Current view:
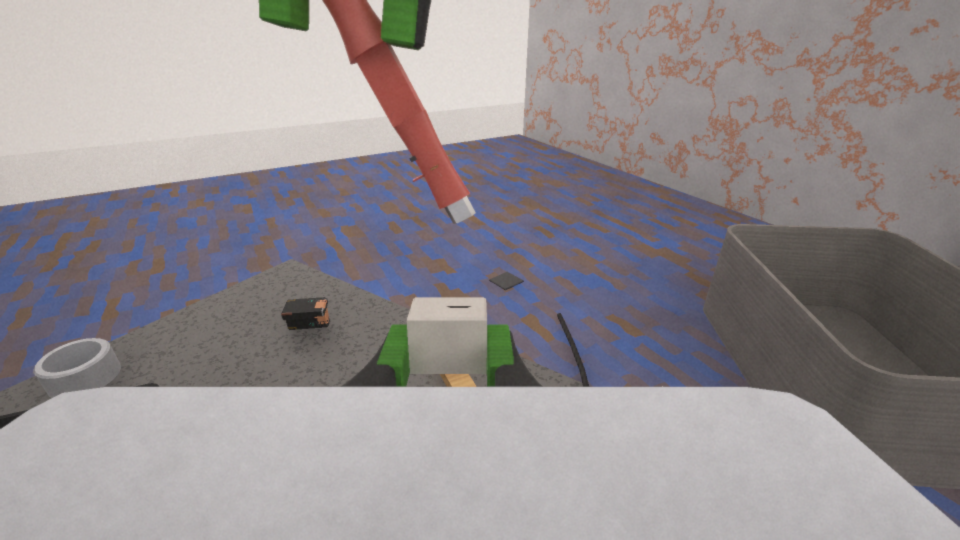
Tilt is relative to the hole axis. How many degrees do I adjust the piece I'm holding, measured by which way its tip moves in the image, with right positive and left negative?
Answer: -27°
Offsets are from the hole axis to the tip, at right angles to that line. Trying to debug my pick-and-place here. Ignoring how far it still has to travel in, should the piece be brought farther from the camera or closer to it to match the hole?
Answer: Farther
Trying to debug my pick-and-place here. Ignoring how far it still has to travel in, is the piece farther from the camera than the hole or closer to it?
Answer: Closer
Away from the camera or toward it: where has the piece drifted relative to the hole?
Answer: Toward it
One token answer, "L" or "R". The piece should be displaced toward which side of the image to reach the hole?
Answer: L
